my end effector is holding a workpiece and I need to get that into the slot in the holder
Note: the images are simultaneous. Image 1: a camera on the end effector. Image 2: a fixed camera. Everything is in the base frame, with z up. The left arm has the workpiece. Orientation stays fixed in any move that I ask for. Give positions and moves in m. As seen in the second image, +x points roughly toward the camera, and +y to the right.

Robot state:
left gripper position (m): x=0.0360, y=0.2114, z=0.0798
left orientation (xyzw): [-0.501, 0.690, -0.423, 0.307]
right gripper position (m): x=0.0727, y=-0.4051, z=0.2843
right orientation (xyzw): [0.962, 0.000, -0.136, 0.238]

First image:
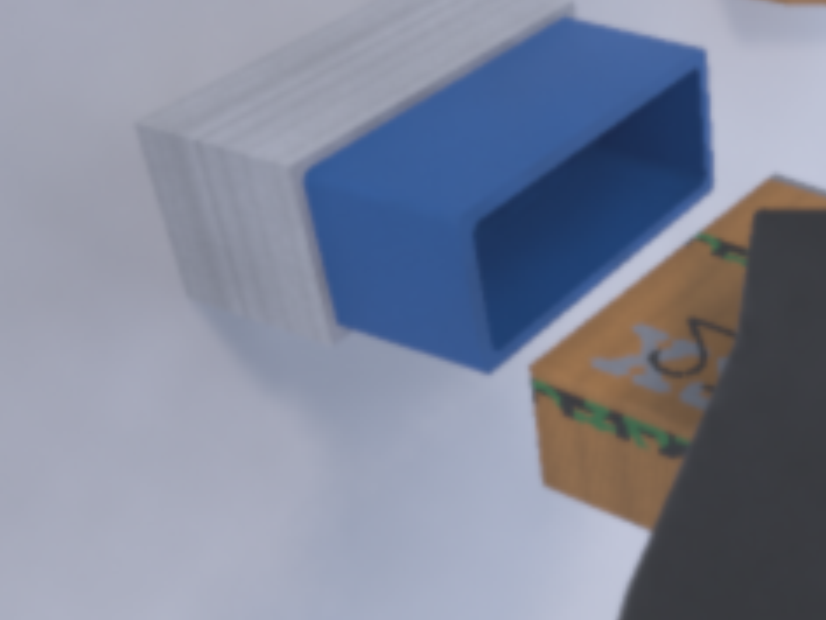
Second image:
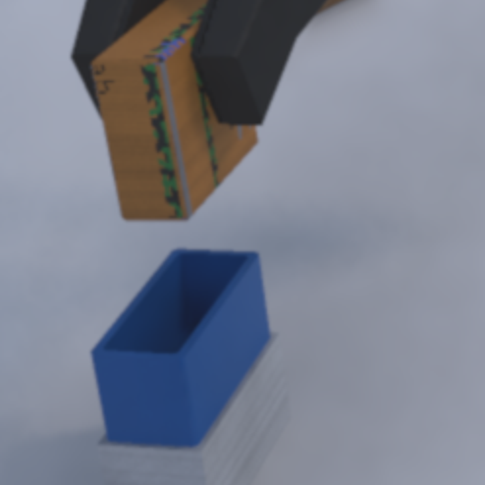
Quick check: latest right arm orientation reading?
[0.962, 0.000, -0.136, 0.238]
